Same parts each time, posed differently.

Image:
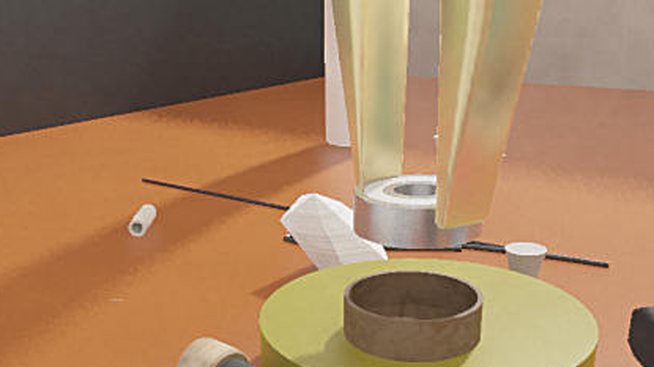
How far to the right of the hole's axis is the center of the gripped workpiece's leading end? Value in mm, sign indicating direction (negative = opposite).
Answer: 0.8
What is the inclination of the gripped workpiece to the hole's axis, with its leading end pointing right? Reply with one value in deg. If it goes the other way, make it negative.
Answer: 0
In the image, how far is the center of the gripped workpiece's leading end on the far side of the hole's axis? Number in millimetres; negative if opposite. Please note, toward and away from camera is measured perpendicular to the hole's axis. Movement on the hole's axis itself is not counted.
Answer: 3.1
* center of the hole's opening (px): [412, 294]
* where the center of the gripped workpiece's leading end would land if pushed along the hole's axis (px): [414, 290]
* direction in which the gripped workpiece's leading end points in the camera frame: [0.06, 0.93, 0.37]

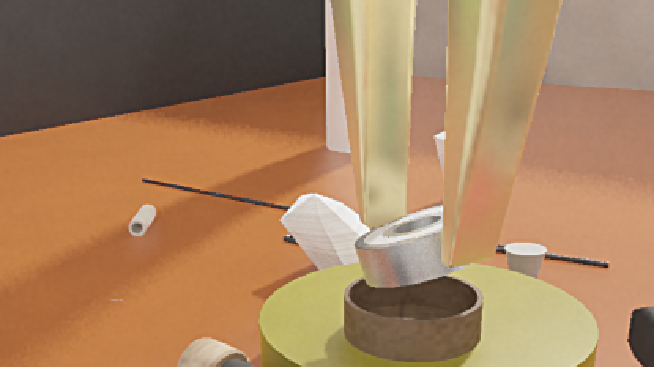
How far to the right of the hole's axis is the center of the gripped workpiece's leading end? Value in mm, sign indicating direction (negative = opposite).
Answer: 4.8
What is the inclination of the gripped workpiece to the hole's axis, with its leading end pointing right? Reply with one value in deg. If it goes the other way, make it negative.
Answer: 18
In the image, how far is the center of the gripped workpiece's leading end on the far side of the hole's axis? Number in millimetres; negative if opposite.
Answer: -7.1
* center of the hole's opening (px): [412, 294]
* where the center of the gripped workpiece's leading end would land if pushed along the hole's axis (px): [426, 302]
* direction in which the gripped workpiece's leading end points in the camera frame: [0.34, 0.92, 0.19]
